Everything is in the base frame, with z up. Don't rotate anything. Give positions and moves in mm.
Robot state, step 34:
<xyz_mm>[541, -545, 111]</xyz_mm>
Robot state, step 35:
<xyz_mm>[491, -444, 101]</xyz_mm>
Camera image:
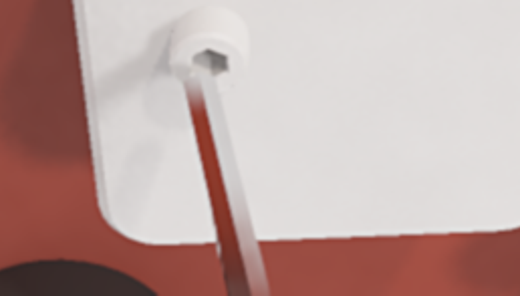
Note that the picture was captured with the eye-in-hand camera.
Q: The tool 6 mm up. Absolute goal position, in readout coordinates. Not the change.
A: [491, -444, 107]
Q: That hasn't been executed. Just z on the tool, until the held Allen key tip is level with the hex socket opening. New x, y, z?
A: [491, -444, 98]
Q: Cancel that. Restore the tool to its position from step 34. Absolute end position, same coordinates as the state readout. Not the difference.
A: [541, -545, 111]
